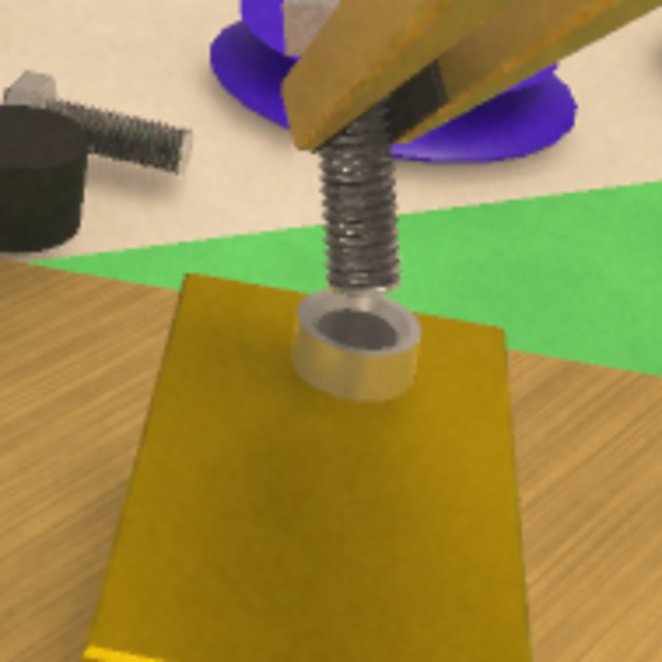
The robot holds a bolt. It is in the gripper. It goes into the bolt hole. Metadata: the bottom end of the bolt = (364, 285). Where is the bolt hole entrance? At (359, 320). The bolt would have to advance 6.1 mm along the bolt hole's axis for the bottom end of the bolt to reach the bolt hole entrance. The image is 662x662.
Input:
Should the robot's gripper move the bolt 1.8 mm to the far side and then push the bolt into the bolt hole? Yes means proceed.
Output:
No. Tilt the bolt's back end 12.3° right and 12.2° to the near side, pivoting on its tip. Then make that move, and guide it straight in.
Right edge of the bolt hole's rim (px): (399, 328)
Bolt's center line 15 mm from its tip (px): (356, 169)
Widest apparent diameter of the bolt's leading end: 75 px
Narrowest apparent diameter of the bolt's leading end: 22 px
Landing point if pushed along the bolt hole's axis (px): (357, 327)
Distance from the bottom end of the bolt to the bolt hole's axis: 1.8 mm
